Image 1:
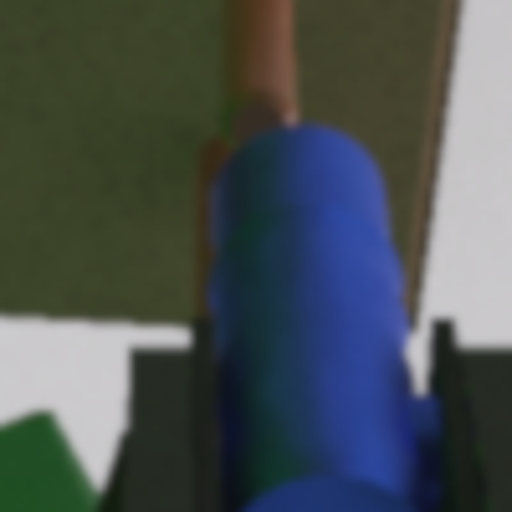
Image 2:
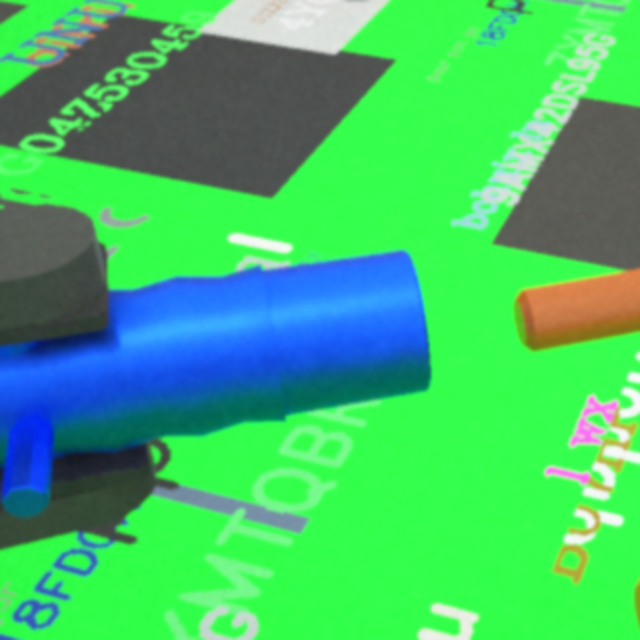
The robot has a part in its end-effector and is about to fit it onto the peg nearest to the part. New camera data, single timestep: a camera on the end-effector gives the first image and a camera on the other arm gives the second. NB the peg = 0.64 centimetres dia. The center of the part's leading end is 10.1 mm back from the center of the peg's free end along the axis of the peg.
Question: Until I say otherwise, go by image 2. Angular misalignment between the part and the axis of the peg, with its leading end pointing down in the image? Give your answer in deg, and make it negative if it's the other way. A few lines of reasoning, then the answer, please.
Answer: Leading end at (417,320)
30 mm back along its center line: (83,373)
If it were straight, that would be at (85,379)
The difference has a component of 6.0 px up in the image
At about 11.26 px/mm, that's 6.0 / 11.26 = 0.5 mm
Its rear end leans asin(0.5 / 30) = 1° that way, so its leading end points down in the image
Answer: 1
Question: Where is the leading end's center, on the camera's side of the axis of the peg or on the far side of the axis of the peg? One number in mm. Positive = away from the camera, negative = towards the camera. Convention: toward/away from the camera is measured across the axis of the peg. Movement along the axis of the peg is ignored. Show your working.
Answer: Image 2: leading end at (417,320), peg at (519,322)
Image 1: leading end at (297,198), peg at (258,128)
Let g be the gap along the axis, d the offset away from image 2's camera, and s the offset downward in image 2
s ≈ -1.9 mm
In image 2 it looks 9.5 mm out along the axis: 0.98 g + 0.19 d = 9.5
In image 1 it looks 5.7 mm out along the axis: 0.48 g - 0.72 d + 0.5 s = 5.7
Solving: g = 10.2 mm, d = -2.5 mm
Answer: -2.5
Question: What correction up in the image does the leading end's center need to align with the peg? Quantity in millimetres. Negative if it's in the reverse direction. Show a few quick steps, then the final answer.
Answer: Leading end at (417,320), peg at (519,322)
Gap along the axis ≈ 10.1 mm
Pushed straight on, it lands at (520,302)
Its miss has a component of 19.8 px up in the image
Scale that way ≈ 10.21 px/mm
Offset = 19.8 / 10.21 = 1.9 mm
Answer: -1.9
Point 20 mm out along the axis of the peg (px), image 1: (261,255)
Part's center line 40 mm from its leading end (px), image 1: (322,496)
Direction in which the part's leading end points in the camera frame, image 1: [0.00, -0.59, 0.81]
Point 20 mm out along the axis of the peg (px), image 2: (316,359)
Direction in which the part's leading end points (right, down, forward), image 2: [0.96, -0.16, 0.24]
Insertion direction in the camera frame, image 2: [0.96, -0.17, 0.23]
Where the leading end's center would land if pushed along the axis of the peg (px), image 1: (294,136)
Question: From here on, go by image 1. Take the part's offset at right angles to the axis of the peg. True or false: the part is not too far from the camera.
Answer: False
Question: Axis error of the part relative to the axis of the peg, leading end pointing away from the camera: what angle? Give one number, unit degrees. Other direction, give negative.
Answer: 0
